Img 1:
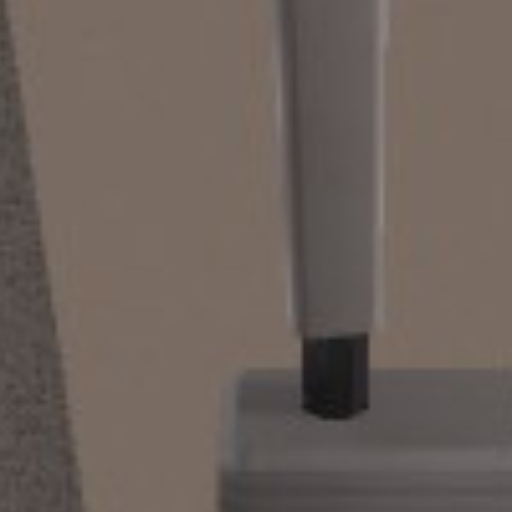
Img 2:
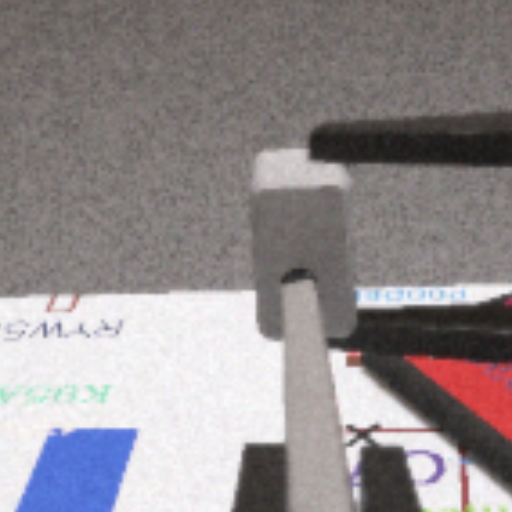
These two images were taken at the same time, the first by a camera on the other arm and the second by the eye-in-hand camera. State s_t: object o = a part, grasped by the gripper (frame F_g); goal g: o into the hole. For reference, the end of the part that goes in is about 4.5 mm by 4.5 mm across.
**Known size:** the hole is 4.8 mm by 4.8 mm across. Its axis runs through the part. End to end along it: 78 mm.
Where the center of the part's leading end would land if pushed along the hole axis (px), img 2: (300, 285)
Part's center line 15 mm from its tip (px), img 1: (331, 216)

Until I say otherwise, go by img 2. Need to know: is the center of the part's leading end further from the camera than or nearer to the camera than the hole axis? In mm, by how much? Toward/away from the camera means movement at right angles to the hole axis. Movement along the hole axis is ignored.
0.0 mm

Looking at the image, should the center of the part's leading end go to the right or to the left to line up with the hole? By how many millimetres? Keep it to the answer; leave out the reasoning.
Left, 0.1 mm
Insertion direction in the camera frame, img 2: [-0.01, -0.25, 0.97]

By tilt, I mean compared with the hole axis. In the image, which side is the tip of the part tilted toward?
Left

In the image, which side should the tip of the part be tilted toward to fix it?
Right
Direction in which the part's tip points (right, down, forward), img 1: [0.02, 0.92, 0.39]
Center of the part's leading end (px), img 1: (335, 399)
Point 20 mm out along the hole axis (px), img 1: (335, 150)
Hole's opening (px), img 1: (334, 401)
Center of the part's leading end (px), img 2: (300, 286)
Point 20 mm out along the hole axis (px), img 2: (299, 340)
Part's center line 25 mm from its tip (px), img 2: (307, 359)
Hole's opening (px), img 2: (299, 285)
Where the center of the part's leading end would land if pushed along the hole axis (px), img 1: (335, 402)

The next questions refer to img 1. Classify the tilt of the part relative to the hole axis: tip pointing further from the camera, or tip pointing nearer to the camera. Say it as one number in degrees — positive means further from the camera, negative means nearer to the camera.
2
